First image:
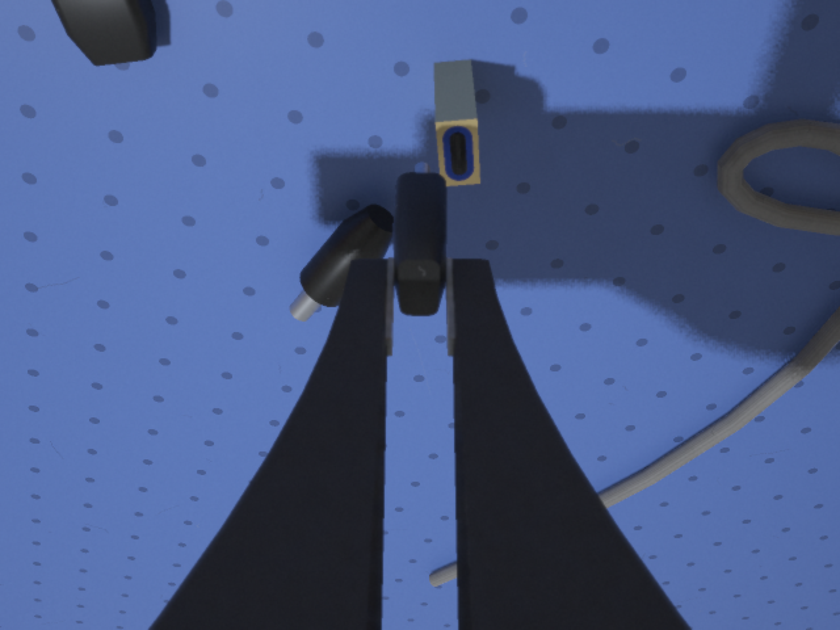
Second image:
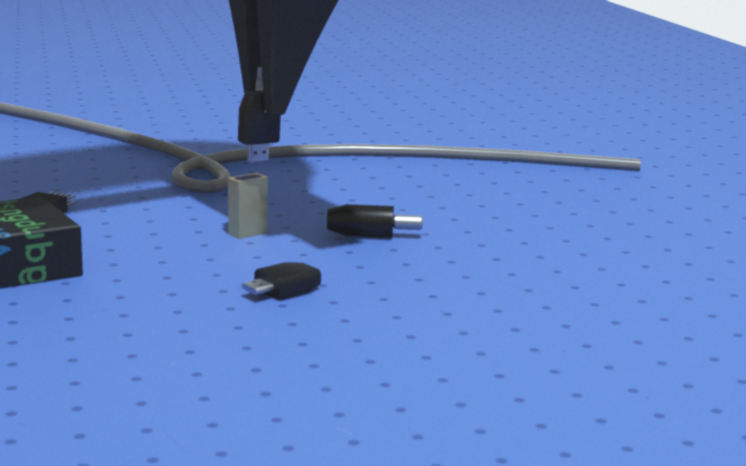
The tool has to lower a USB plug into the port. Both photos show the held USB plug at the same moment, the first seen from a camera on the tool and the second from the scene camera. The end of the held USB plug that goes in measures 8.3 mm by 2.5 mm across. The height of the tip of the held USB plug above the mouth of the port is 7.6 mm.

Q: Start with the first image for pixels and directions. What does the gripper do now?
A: Tilt the USB plug's tail end 2° toward the camera, pivoting on its tip. Turn it 6° counterclockwise, as seen from its tail end. Move the USB plug 6 mm right. Then guide it straight in.
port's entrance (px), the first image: (458, 154)
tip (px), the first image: (422, 182)
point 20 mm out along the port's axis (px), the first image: (463, 225)
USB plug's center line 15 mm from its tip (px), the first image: (420, 242)
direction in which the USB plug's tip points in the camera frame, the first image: [0.02, -0.73, 0.68]
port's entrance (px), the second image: (248, 177)
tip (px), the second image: (257, 160)
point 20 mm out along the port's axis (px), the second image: (247, 123)
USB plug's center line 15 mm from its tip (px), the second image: (259, 119)
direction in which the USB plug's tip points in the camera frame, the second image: [-0.07, 0.95, 0.29]
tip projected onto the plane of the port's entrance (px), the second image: (257, 181)
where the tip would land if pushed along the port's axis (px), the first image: (422, 157)

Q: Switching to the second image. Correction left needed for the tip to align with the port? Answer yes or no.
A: yes

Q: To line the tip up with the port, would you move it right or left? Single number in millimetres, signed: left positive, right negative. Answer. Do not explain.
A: 4

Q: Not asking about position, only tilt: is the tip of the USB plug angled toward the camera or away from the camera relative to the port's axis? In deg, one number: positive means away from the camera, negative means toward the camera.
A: 0
